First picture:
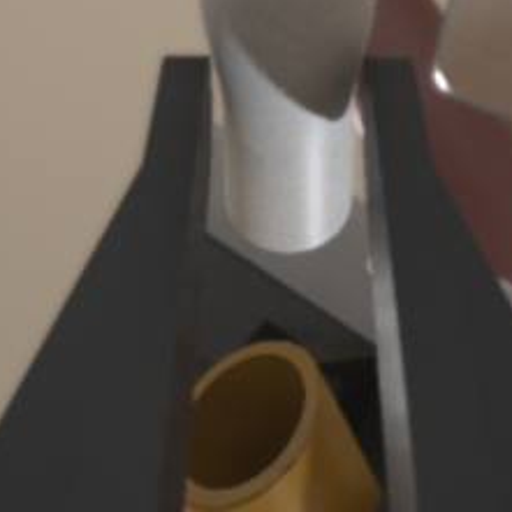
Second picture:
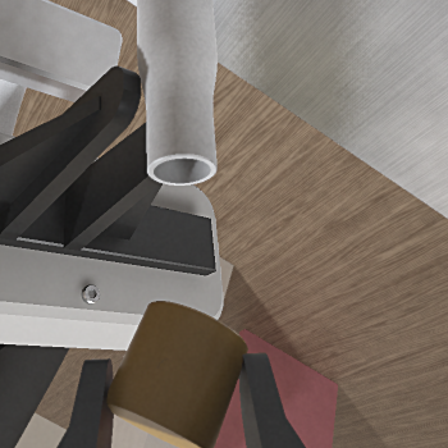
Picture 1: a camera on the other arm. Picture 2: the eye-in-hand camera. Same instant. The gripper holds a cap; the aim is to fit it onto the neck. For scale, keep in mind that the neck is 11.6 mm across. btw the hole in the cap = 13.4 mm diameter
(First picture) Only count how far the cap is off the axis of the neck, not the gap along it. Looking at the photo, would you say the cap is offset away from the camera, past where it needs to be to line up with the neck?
No
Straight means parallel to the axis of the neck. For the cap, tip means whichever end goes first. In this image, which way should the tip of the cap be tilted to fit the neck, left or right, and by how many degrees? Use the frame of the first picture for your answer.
Right, 23 degrees
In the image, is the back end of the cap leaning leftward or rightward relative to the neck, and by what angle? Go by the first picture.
Rightward, 23°
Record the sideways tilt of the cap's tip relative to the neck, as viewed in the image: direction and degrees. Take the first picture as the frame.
Left, 23°
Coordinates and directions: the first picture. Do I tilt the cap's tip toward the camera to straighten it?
Yes.
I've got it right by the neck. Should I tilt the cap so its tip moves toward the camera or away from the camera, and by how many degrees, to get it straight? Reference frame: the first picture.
Tip toward the camera, 12°
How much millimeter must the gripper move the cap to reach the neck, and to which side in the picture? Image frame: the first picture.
4.8 mm to the right
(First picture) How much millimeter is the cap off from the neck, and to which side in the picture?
4.8 mm to the left
